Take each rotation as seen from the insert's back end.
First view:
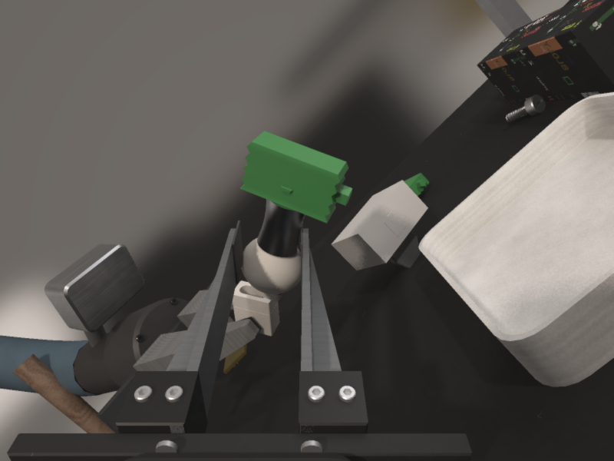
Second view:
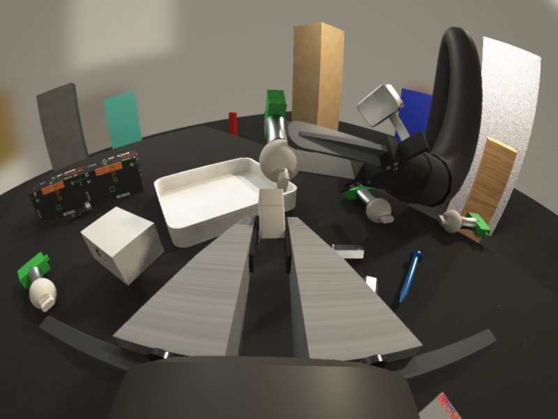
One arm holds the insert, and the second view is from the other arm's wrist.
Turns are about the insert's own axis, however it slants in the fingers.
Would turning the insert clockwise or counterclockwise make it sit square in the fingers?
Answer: Counterclockwise
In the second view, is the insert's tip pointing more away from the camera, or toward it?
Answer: Toward
